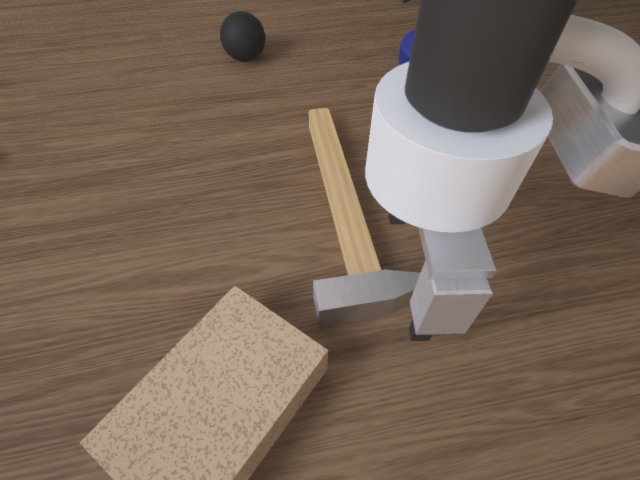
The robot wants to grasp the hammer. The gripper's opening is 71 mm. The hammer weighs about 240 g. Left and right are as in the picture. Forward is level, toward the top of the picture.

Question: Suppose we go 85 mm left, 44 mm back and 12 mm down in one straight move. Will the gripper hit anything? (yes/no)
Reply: yes
